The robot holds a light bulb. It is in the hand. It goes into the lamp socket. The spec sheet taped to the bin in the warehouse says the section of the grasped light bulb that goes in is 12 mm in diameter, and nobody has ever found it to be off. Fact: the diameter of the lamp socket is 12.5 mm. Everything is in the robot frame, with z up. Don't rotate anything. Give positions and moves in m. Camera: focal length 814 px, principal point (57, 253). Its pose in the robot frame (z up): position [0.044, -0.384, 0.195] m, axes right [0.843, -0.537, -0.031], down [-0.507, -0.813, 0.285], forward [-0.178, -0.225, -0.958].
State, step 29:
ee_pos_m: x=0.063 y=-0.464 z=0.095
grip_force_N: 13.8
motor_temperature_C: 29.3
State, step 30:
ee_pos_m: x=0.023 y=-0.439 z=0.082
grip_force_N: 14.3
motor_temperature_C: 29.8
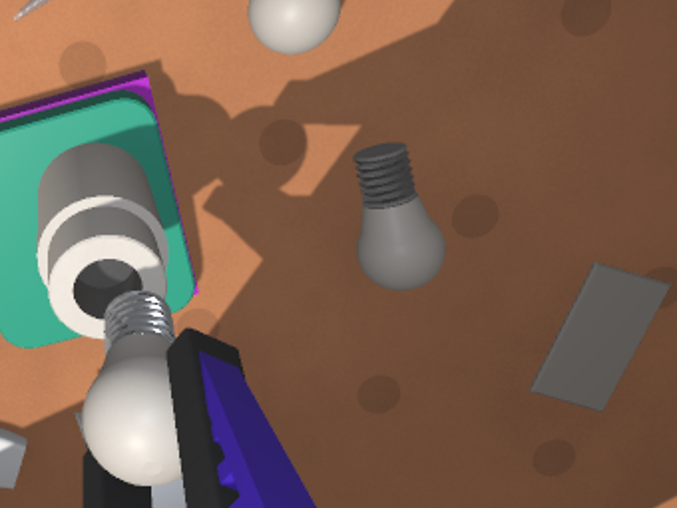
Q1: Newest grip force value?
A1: 14.3 N

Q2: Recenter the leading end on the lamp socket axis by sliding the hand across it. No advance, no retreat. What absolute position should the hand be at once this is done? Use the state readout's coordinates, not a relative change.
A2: x=0.020 y=-0.435 z=0.083

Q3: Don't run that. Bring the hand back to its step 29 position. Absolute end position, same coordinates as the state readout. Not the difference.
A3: x=0.063 y=-0.464 z=0.095
